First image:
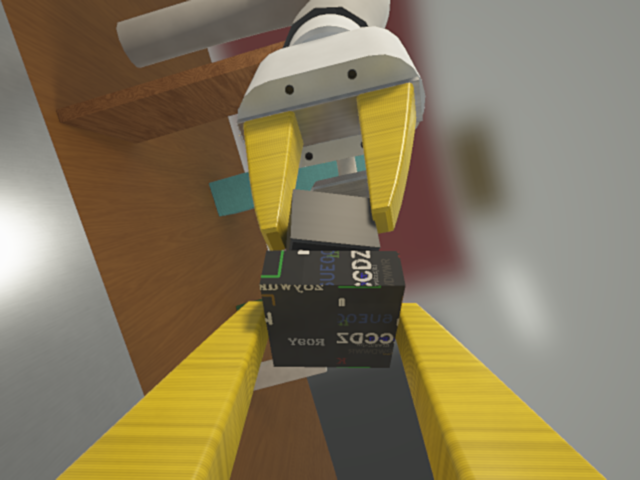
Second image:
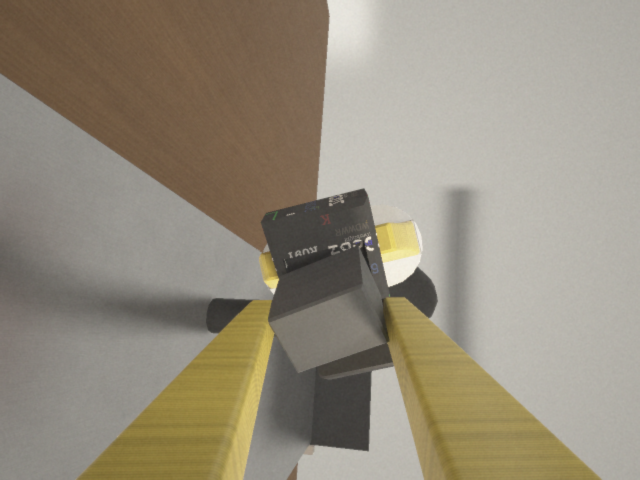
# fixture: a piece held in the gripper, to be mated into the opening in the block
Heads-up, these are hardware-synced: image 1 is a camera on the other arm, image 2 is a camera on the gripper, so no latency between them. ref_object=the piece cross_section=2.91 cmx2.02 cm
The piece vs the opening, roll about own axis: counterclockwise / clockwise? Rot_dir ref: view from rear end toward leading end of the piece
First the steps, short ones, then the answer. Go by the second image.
Across its leading end, its midline runs from (295, 297) to (367, 270)
Matched to the opening, that would run from (292, 292) to (369, 276)
So it's rolled about 10° counterclockwise
Answer: Counterclockwise
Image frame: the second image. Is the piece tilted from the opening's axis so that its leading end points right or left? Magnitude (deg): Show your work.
Leading end at (330, 284)
20 mm back along its center line: (329, 316)
If it were straight, that would be at (331, 312)
The difference has a component of 2.6 px left
At about 3.36 px/mm, that's 2.6 / 3.36 = 0.8 mm
Its rear end leans asin(0.8 / 20) = 2° that way, so its leading end points right
Answer: 2 degrees right
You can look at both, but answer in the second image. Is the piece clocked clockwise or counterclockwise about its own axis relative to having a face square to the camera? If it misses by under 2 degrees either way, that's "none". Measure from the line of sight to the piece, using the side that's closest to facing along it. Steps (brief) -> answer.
Across its leading end, its midline runs from (295, 297) to (367, 270)
Square to the camera, that would run from (290, 282) to (370, 286)
So it's rolled about 26° counterclockwise
Answer: Counterclockwise
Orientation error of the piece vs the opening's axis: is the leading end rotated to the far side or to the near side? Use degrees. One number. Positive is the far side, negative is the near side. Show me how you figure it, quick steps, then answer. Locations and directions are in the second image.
Leading end at (330, 284)
20 mm back along its center line: (329, 316)
If it were straight, that would be at (331, 312)
The difference has a component of 3.5 px to the far side
At about 2.97 px/mm, that's 3.5 / 2.97 = 1.2 mm
Its rear end leans asin(1.2 / 20) = 3° that way, so its leading end points to the near side
Answer: -3
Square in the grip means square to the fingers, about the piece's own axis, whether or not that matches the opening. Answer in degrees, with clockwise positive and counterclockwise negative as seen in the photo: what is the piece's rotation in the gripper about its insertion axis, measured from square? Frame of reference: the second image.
-23°
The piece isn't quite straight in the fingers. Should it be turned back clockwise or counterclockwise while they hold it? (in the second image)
It should be turned back clockwise, 23 degrees.
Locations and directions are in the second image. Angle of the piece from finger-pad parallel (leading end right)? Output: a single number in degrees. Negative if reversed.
2
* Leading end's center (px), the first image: (330, 266)
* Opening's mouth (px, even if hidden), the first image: (330, 280)
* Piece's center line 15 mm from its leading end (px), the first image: (328, 236)
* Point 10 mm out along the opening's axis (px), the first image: (330, 259)
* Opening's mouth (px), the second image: (330, 276)
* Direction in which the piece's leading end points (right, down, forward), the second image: [0.04, -0.39, 0.92]
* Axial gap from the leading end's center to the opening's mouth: 6.3 mm
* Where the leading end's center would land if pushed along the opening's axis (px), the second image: (330, 276)
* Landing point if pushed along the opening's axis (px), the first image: (330, 279)
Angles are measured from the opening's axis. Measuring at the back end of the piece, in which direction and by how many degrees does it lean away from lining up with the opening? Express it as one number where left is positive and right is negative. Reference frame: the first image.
+3°
